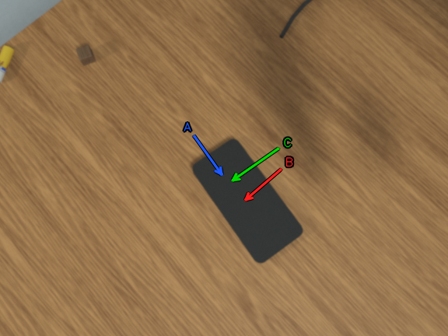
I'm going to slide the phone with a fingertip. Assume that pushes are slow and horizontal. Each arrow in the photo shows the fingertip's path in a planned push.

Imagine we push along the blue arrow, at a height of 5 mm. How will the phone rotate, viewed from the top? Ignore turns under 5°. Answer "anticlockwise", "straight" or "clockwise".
straight
